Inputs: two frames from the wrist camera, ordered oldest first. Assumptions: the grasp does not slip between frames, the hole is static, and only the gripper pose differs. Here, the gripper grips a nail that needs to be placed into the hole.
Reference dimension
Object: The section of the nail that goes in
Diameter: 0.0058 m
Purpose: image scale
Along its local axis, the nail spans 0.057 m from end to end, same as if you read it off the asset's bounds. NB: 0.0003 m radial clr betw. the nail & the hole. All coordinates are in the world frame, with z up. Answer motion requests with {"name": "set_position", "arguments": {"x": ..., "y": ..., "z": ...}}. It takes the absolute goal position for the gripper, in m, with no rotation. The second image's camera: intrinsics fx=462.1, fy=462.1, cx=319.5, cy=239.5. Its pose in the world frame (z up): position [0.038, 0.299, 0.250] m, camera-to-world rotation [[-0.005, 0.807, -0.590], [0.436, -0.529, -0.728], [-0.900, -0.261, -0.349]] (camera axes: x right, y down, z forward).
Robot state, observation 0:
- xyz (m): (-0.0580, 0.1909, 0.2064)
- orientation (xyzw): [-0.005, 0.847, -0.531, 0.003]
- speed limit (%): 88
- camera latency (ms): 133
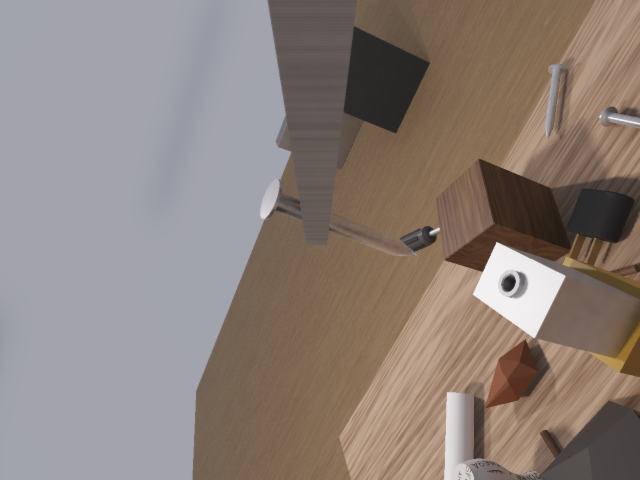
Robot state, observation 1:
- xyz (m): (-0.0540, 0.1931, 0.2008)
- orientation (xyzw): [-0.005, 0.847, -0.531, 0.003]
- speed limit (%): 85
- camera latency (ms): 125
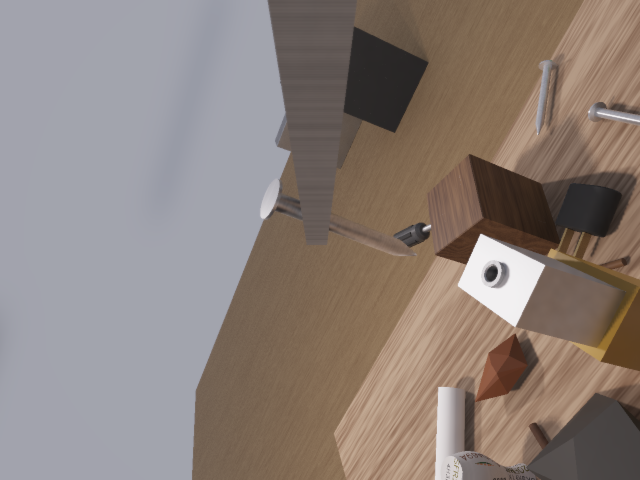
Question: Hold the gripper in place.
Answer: {"name": "set_position", "arguments": {"x": -0.0540, "y": 0.1931, "z": 0.2008}}
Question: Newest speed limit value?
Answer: 85%
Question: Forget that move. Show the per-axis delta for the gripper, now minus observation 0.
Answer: (0.0040, 0.0022, -0.0056)
